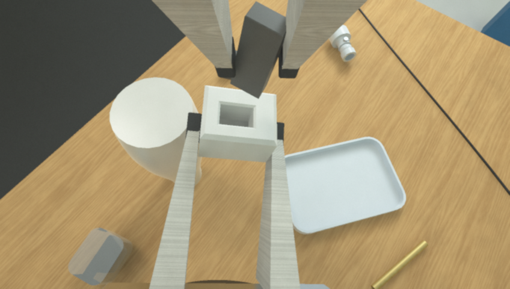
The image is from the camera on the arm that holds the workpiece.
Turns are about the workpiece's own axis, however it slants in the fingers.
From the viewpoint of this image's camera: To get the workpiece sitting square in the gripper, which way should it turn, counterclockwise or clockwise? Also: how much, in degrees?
counterclockwise, 25 degrees
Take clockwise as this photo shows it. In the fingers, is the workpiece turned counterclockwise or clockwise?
clockwise
